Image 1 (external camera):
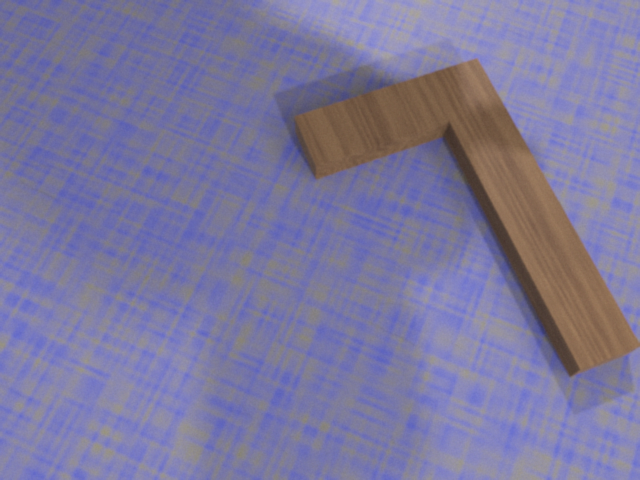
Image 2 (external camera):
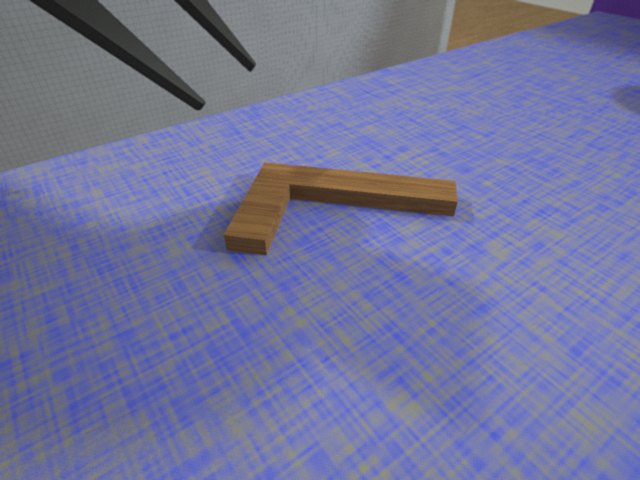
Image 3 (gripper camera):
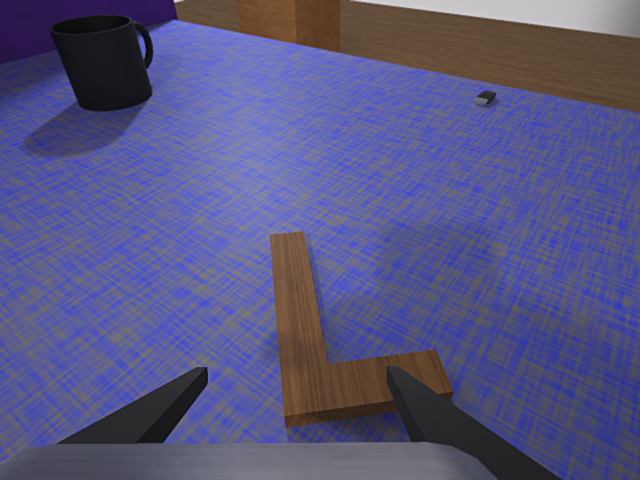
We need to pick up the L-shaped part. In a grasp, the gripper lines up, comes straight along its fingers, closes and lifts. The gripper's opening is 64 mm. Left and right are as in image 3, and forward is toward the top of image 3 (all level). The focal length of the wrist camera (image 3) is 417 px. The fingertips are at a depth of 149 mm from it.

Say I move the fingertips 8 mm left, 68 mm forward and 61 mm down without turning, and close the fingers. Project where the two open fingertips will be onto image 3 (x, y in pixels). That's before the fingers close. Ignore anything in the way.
[238, 327] and [349, 326]

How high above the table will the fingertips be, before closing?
8 mm

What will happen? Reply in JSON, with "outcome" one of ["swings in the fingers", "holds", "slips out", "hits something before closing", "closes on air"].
{"outcome": "holds"}

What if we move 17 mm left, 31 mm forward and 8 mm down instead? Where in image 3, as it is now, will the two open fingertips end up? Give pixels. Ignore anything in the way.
[185, 322] and [335, 321]

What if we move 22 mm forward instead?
[219, 325] and [379, 324]

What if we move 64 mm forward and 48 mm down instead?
[247, 319] and [364, 318]

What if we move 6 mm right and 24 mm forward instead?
[234, 321] and [393, 320]

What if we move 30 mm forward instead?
[222, 309] and [377, 308]

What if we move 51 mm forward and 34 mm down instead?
[241, 321] and [368, 320]
